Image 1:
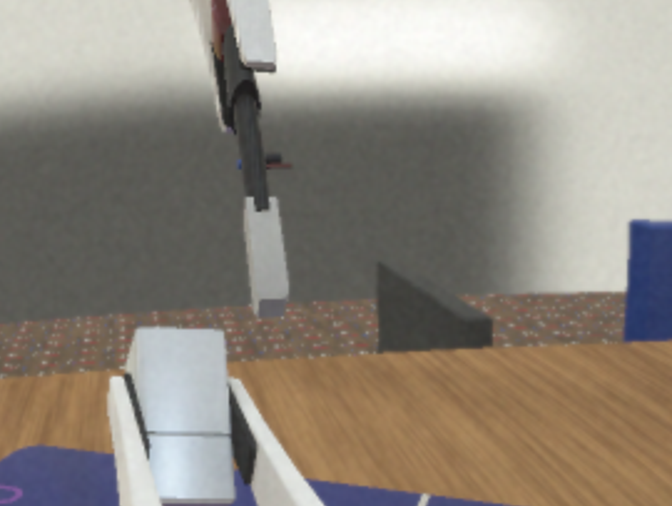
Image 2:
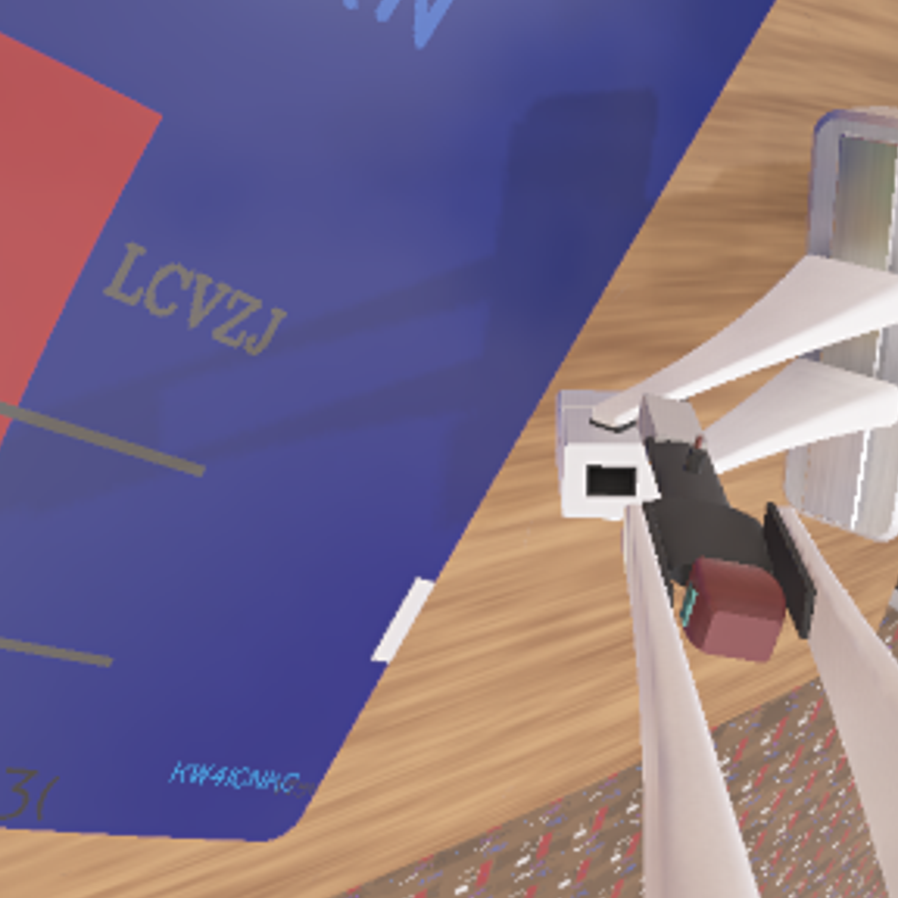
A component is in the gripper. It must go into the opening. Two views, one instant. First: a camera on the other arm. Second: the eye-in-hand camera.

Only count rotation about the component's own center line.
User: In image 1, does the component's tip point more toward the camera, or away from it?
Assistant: Toward

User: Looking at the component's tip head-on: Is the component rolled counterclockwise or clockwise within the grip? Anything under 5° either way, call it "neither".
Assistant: Counterclockwise

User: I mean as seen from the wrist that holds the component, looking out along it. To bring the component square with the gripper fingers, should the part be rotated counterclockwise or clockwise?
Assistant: Counterclockwise

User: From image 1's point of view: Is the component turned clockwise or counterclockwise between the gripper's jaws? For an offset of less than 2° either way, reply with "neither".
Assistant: Counterclockwise

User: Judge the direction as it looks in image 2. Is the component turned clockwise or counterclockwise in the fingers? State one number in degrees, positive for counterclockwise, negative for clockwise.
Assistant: -10
